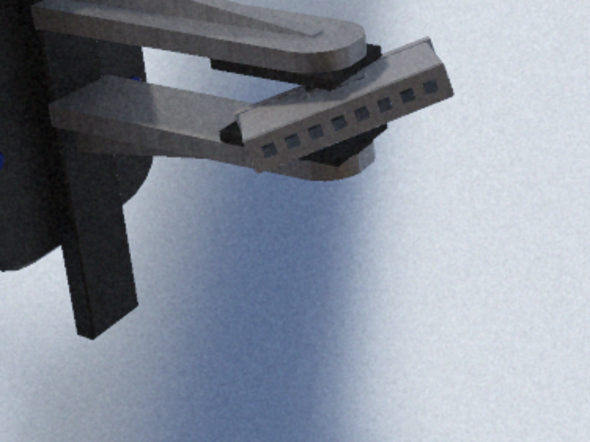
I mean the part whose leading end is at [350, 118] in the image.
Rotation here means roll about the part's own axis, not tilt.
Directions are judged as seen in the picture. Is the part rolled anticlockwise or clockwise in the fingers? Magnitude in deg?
Anticlockwise, 14 deg
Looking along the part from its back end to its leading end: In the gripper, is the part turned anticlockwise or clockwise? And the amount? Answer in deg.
Clockwise, 14 deg
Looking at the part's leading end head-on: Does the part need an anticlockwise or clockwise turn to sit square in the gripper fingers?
Clockwise
